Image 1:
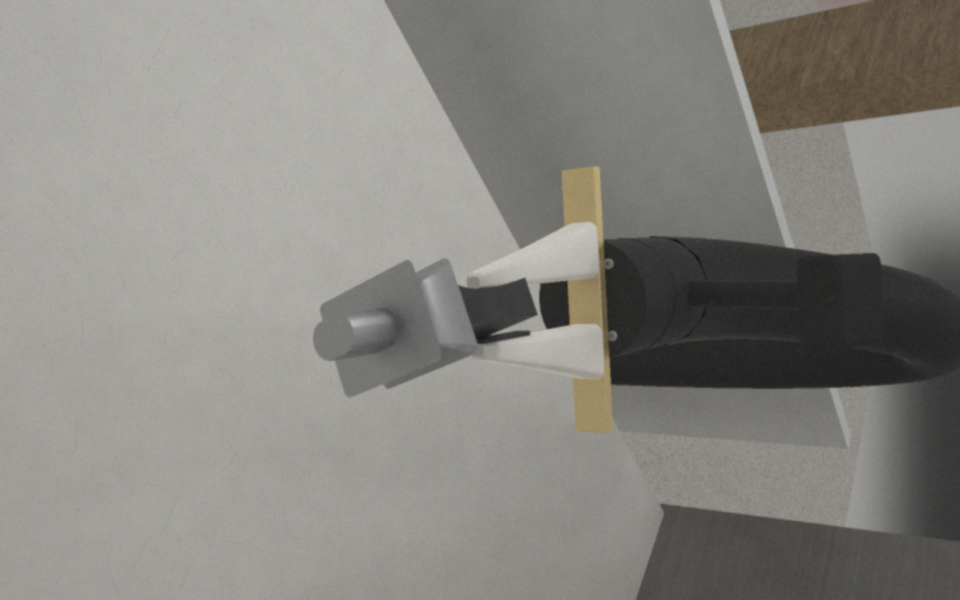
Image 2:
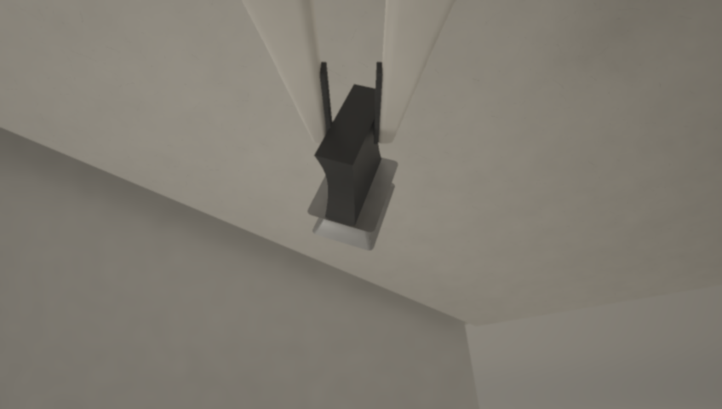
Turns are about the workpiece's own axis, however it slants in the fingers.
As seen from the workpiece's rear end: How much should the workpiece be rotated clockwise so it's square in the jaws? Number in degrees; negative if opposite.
-18.6
